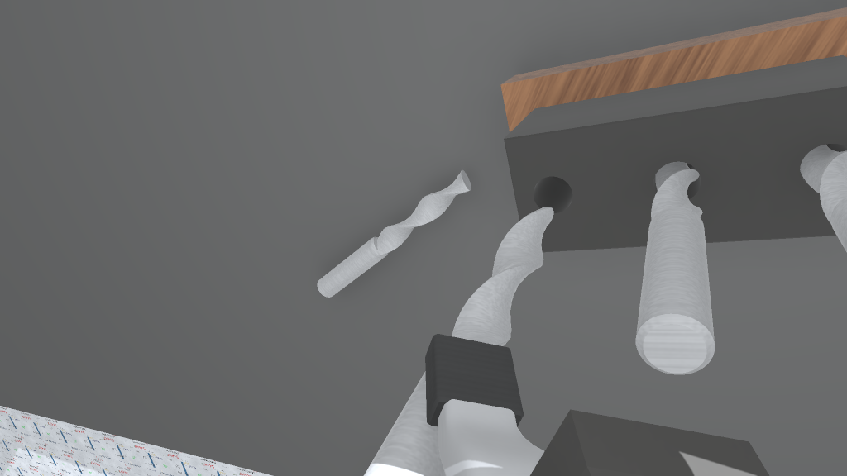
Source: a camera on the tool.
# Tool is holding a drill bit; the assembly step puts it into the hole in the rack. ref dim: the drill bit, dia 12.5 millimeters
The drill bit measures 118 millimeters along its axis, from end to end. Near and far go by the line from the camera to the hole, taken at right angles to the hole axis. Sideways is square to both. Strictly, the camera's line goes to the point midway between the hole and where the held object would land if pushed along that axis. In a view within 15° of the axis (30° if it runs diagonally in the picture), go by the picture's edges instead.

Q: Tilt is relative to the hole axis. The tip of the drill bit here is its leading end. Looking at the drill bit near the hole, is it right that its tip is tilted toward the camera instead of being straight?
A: Yes
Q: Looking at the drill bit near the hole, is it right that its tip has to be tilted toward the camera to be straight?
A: No
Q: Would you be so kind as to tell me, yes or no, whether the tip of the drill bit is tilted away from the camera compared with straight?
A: No
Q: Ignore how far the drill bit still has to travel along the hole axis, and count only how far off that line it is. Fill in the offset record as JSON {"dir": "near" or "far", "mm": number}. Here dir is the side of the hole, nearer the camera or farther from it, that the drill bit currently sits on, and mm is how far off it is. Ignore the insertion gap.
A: {"dir": "near", "mm": 1.5}
